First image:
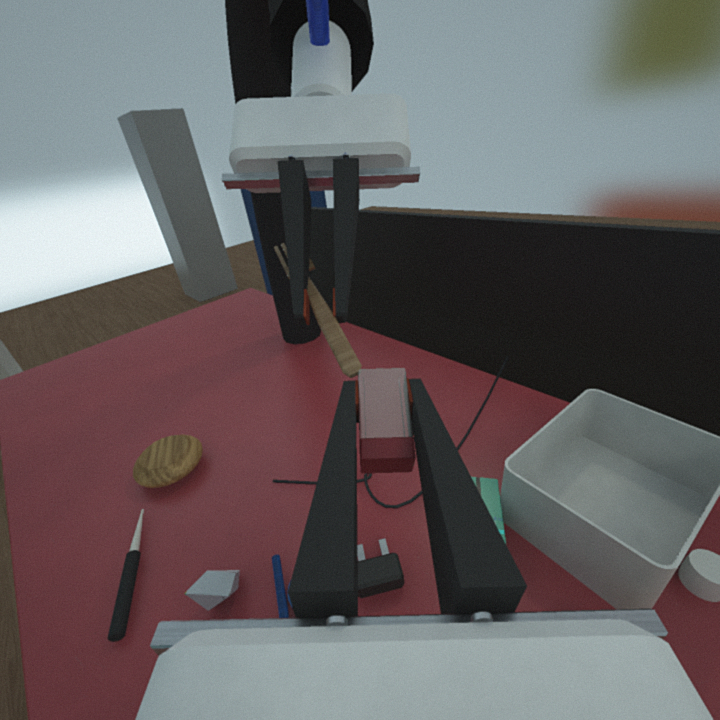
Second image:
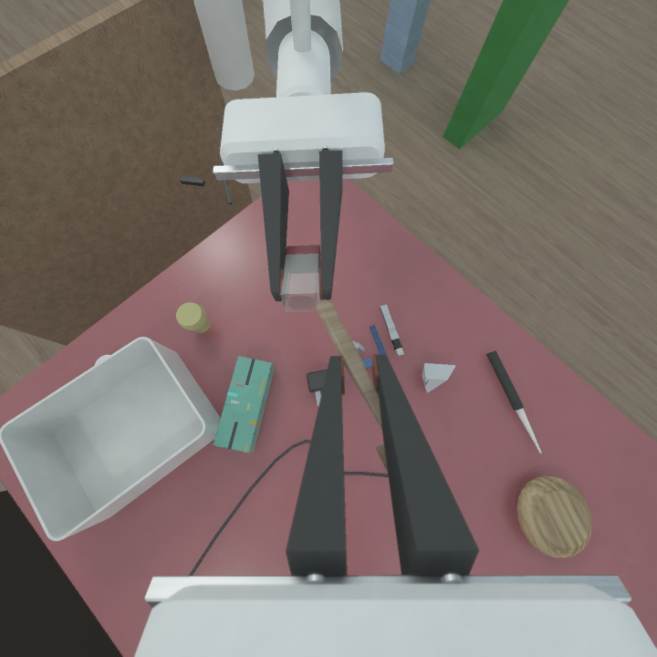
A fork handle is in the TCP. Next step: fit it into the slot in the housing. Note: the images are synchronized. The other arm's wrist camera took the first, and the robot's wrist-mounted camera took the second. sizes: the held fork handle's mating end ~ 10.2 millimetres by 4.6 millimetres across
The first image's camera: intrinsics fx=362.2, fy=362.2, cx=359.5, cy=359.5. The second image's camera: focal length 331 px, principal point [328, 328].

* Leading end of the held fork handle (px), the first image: [355, 374]
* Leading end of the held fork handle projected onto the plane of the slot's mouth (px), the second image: [322, 300]
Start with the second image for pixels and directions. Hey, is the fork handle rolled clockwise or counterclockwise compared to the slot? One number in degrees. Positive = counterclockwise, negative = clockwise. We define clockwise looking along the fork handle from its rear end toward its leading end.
-9
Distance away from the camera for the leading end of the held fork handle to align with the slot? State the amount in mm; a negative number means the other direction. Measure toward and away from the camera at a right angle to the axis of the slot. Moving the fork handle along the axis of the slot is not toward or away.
3
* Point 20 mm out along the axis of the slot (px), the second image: [299, 328]
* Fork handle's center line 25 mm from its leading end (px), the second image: [338, 332]
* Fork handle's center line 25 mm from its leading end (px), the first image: [337, 341]
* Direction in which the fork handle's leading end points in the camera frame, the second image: [-0.38, -0.75, 0.55]
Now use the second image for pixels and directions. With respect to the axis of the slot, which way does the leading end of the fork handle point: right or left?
Left
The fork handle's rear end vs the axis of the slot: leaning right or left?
Right
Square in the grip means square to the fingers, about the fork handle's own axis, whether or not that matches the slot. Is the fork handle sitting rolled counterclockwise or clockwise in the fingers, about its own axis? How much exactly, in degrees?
9° clockwise
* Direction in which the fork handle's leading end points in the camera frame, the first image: [0.39, 0.70, -0.59]
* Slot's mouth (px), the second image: [301, 302]
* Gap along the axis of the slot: 1 mm
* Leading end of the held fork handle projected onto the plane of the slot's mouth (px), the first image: [355, 376]
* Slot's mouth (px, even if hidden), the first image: [381, 378]
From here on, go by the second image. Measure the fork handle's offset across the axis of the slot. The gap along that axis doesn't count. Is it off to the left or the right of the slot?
right
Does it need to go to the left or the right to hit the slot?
left
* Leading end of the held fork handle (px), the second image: [322, 301]
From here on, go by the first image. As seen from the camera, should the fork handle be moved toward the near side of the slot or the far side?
far
